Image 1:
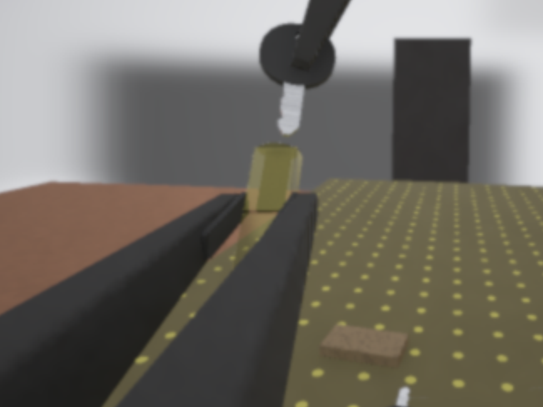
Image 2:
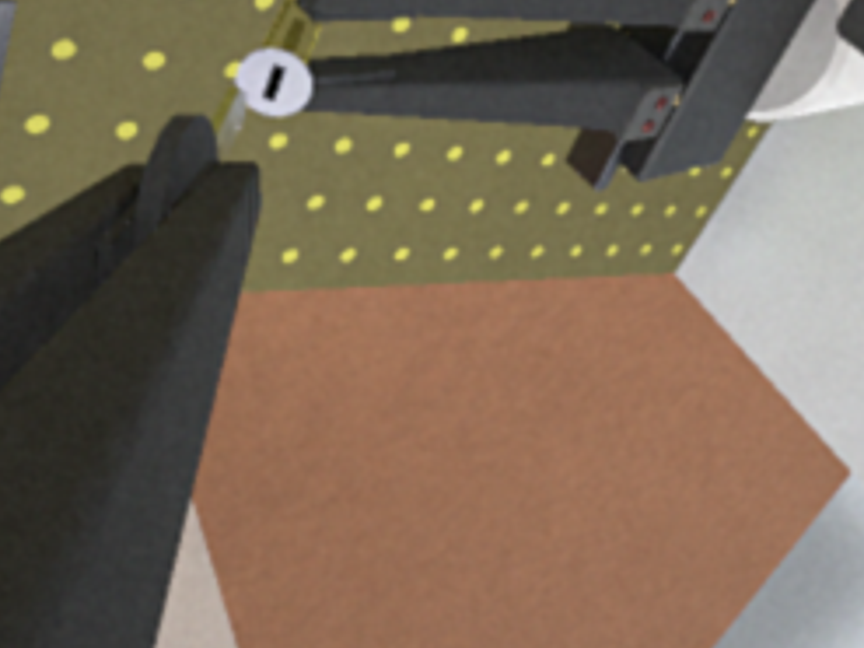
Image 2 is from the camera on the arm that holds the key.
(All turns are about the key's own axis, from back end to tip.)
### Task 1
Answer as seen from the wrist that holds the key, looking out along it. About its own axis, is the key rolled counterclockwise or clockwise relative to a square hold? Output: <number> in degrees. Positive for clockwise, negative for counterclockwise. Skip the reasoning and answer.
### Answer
3.5

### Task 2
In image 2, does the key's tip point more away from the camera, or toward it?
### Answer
Away
